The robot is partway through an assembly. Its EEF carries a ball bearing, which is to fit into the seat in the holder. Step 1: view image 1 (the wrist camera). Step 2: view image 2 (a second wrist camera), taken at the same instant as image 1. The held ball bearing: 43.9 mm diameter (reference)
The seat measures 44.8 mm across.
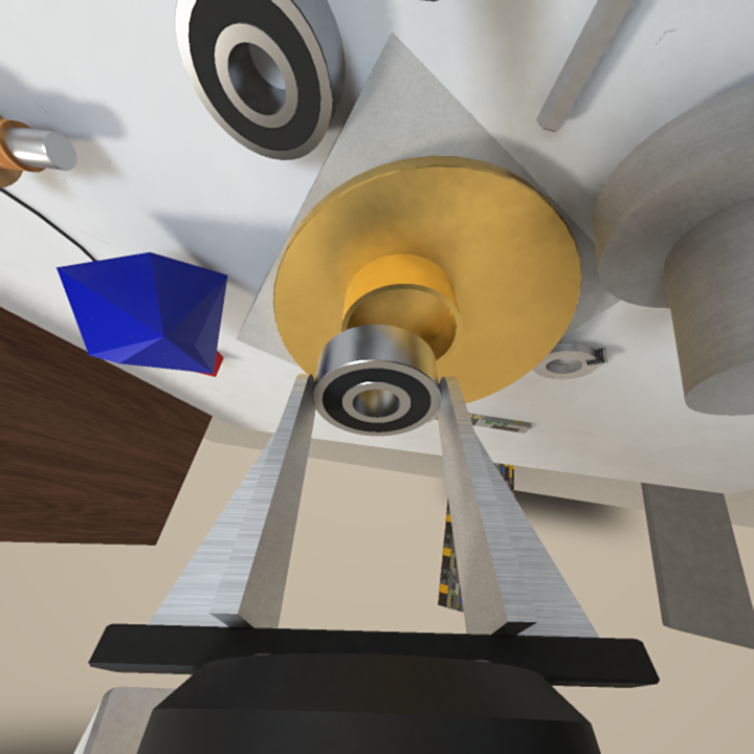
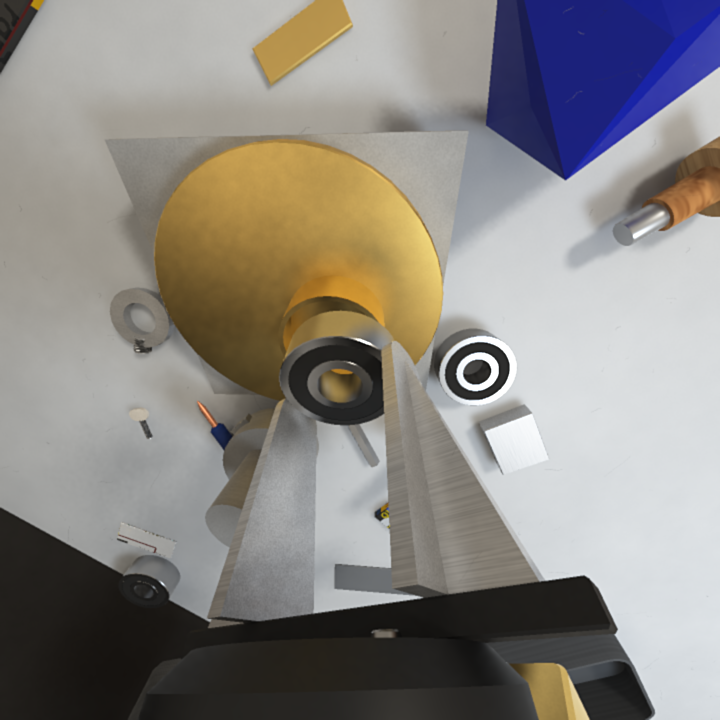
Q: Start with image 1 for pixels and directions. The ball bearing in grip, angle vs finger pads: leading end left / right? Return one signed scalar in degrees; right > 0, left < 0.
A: 0

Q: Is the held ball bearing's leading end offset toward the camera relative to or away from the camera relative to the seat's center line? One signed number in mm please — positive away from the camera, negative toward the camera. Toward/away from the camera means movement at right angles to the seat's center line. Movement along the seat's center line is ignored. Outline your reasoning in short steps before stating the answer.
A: Image 1: leading end at (377, 369), seat at (400, 335)
Image 2: leading end at (343, 358), seat at (331, 344)
Let g be the gap along the axis, d the offset away from image 1's camera, and s the offset to the right in image 1
s ≈ -9.6 mm
In image 1 it looks 12.2 mm out along the axis: 0.67 g + 0.74 d + 0.04 s = 12.2
In image 2 it looks 4.7 mm out along the axis: 0.6 g - 0.51 d + 0.62 s = 4.7
Solving: g = 18.2 mm, d = 0.5 mm
Final answer: 0.5

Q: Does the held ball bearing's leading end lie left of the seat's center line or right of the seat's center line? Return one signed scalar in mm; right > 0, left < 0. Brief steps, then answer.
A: Leading end at (377, 369), seat at (400, 335)
Gap along the axis ≈ 18.2 mm
Pushed straight in, it lands at (377, 336)
Its miss has a component of 23.2 px left
Scale that way ≈ 2.42 px/mm
Offset = 23.2 / 2.42 = 9.6 mm
Final answer: -9.6
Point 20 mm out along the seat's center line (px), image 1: (402, 371)
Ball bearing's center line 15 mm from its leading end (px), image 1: (376, 401)
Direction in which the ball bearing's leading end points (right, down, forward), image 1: [0.02, -0.75, 0.66]
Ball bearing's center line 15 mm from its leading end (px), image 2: (340, 384)
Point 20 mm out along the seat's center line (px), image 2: (326, 372)
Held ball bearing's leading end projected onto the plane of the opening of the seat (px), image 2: (346, 333)
